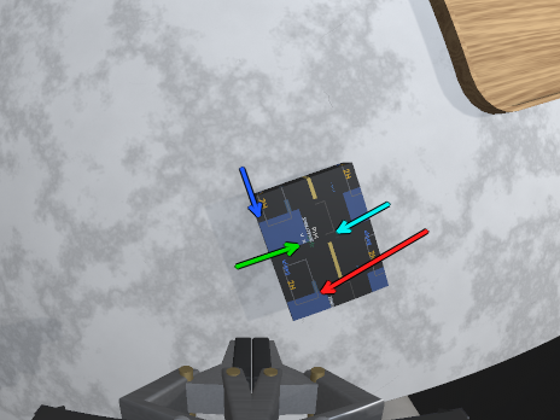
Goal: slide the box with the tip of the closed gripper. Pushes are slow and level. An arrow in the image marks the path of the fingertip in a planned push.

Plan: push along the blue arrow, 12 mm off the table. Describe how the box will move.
It slides, and turns counterclockwise by about 15° (seen from above).
